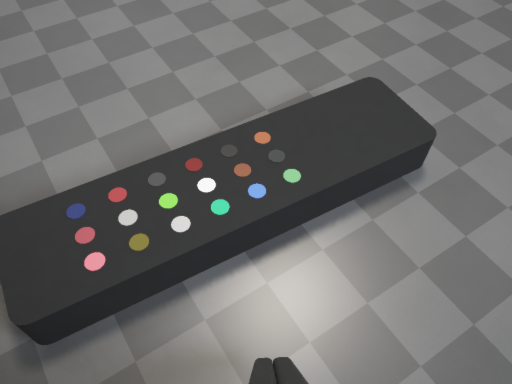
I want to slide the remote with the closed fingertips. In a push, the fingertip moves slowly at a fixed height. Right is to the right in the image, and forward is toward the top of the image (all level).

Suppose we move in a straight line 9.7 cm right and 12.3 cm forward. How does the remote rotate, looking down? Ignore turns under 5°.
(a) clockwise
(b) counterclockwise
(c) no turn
c

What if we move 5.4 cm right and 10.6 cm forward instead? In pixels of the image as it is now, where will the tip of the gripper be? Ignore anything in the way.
[385, 128]

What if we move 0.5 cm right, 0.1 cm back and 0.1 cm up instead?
[290, 369]
